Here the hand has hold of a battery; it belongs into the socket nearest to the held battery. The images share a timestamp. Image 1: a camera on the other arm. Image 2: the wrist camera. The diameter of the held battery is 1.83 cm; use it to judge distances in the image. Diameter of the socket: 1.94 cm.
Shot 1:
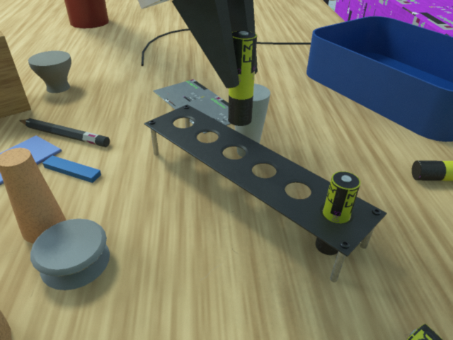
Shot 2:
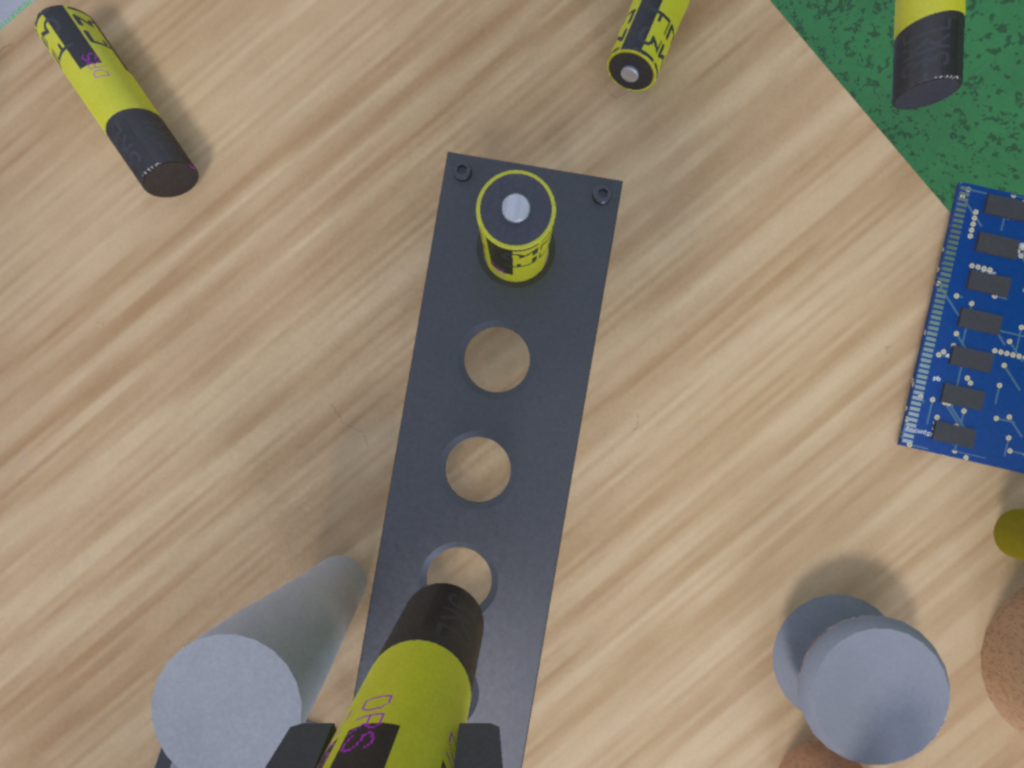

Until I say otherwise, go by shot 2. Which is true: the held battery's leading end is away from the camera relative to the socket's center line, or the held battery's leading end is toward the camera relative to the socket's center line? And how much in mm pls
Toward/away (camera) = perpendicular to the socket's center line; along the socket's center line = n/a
4.8 mm toward
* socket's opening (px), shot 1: (234, 151)
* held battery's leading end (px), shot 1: (239, 120)
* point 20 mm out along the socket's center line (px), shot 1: (234, 131)
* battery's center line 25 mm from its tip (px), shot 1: (241, 90)
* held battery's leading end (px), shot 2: (443, 622)
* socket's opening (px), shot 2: (458, 581)
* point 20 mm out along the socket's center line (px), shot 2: (448, 616)
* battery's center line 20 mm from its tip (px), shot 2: (421, 684)
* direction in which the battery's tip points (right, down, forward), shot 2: [0.04, -0.02, 1.00]
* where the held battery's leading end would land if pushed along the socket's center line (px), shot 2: (461, 564)
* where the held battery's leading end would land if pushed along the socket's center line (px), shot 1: (238, 154)
